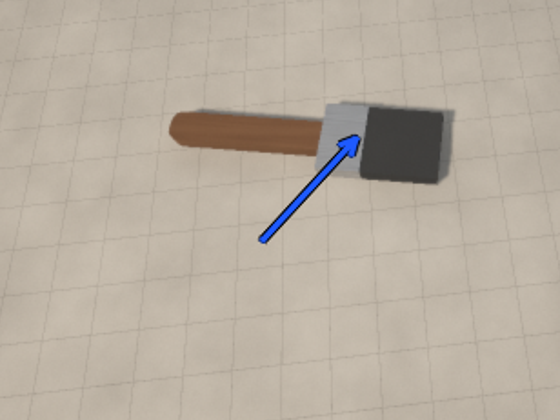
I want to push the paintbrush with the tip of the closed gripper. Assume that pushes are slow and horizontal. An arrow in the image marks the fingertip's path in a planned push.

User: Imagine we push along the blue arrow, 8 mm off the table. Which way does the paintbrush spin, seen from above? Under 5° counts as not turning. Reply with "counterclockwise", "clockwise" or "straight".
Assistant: counterclockwise
